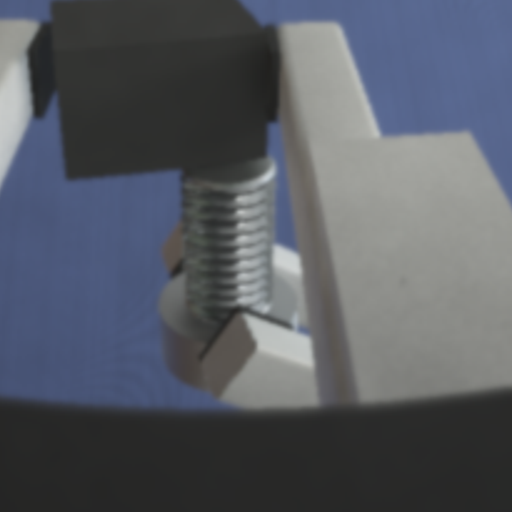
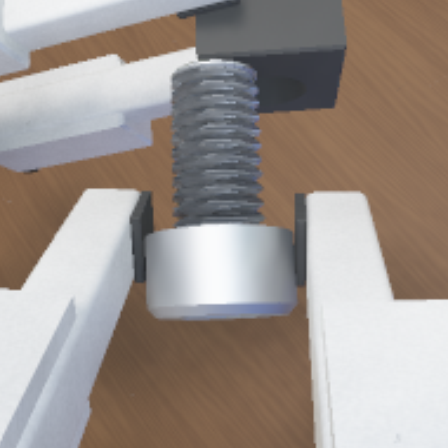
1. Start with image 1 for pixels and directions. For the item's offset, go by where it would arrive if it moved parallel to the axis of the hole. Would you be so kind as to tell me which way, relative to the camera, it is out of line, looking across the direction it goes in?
Toward the camera
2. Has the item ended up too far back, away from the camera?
No
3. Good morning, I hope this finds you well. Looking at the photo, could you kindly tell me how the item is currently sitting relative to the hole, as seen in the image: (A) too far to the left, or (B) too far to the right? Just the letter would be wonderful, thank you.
B
